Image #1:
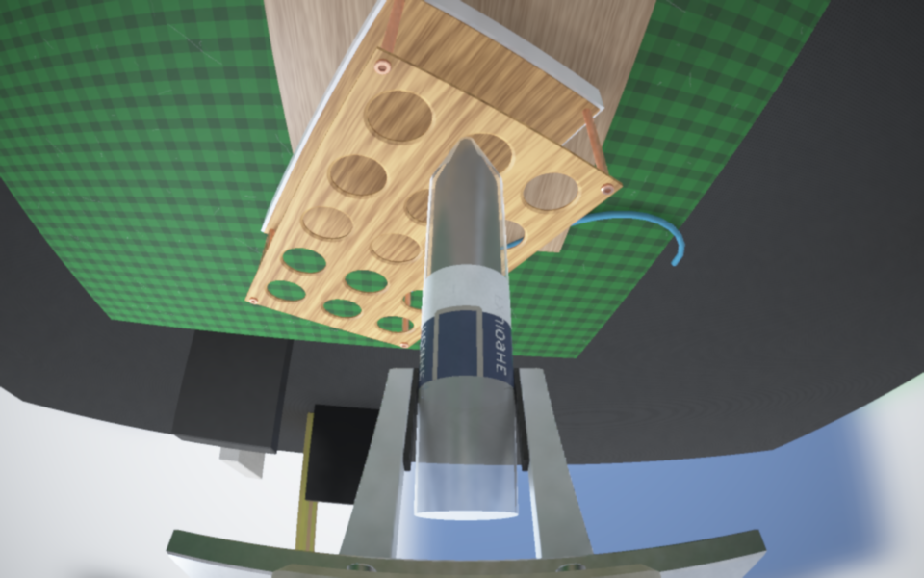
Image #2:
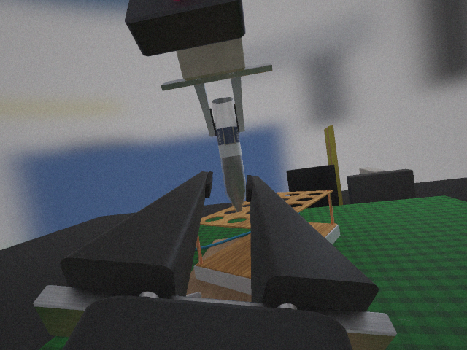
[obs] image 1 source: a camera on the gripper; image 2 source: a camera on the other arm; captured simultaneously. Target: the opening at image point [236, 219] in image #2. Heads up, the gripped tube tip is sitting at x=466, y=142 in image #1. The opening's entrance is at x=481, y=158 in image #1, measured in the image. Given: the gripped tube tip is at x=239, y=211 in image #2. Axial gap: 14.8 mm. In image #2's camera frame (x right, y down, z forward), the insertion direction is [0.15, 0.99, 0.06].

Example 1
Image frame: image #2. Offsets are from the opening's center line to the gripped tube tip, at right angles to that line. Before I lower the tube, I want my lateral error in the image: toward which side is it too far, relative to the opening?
The right.
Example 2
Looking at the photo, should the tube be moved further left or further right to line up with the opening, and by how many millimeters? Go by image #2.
Further left, 4 mm
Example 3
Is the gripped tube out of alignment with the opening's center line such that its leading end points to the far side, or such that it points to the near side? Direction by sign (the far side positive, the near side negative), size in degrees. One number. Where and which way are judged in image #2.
0.0
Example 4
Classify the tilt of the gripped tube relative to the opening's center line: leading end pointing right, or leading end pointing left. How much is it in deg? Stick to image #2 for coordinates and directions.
0.0°
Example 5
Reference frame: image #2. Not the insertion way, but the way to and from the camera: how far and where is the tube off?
22 mm too close to the camera
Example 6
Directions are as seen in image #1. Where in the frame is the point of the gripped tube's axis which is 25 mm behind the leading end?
x=466, y=189
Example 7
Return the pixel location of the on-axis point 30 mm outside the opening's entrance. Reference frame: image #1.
x=483, y=209
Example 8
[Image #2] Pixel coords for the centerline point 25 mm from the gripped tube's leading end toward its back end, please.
x=236, y=190
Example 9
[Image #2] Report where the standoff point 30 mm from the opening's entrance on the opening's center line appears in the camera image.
x=233, y=196
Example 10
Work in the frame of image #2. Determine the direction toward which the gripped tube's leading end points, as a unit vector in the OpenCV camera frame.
[0.15, 0.99, 0.06]
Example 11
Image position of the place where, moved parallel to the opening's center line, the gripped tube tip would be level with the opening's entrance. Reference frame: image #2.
x=240, y=223
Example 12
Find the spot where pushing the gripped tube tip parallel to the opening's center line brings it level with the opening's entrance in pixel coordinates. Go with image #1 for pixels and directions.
x=466, y=119
